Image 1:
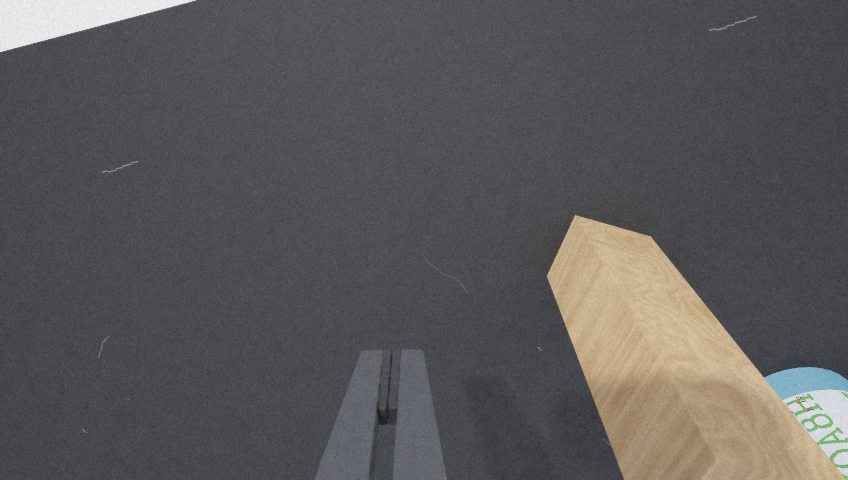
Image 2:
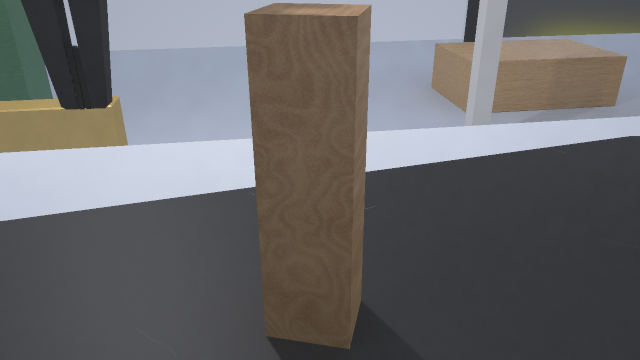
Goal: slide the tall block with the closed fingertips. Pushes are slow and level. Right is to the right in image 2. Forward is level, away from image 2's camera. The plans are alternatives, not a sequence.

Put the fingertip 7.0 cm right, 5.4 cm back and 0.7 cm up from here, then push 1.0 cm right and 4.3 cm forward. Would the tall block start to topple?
Yes

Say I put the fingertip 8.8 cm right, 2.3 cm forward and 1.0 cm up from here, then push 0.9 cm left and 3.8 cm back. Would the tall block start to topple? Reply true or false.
true

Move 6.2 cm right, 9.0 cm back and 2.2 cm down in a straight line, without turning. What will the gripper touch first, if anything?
Nothing

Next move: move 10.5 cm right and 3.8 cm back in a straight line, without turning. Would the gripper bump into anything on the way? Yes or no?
Yes

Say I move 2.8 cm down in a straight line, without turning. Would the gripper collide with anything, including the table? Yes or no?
No
